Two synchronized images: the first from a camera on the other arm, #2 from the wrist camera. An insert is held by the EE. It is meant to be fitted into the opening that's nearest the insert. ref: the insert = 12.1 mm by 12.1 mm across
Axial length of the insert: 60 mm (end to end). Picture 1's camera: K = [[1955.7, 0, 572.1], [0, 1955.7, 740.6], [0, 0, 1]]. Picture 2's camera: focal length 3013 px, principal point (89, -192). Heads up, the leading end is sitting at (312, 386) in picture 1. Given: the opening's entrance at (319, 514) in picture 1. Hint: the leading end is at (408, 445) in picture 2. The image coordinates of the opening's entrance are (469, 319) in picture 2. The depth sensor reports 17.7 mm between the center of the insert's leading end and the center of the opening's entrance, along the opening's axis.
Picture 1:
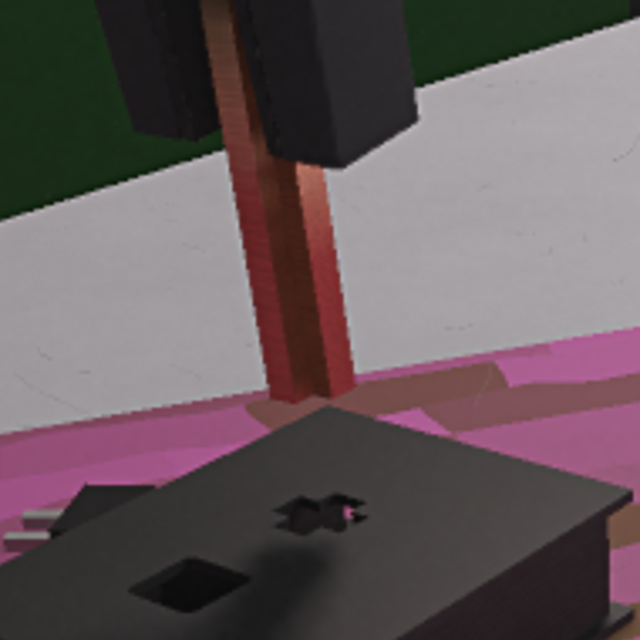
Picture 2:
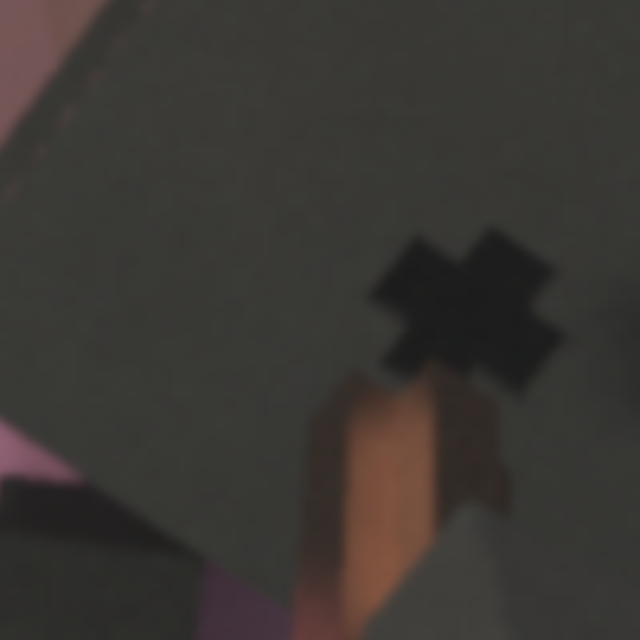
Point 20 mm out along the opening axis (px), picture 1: (305, 381)
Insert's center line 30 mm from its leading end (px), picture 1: (277, 170)
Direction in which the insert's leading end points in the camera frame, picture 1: [0.08, 0.84, 0.54]
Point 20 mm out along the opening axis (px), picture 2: (470, 469)
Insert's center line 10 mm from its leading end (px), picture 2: (407, 537)
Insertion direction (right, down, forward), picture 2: [0.12, -0.30, 0.95]
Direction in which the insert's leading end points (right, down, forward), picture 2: [0.10, -0.35, 0.93]
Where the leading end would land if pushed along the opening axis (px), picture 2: (412, 315)
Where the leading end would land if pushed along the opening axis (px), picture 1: (324, 502)
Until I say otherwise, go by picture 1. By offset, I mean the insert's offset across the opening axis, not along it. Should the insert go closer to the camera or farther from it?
Closer
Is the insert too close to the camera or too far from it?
Too far
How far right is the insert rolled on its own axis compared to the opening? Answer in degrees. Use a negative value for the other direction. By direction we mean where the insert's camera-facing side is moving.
0.0
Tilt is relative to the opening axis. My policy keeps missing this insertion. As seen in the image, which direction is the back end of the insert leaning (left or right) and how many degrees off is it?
Left, 3.0 degrees
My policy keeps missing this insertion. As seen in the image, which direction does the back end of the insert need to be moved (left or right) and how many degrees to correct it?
Right, 3.0 degrees
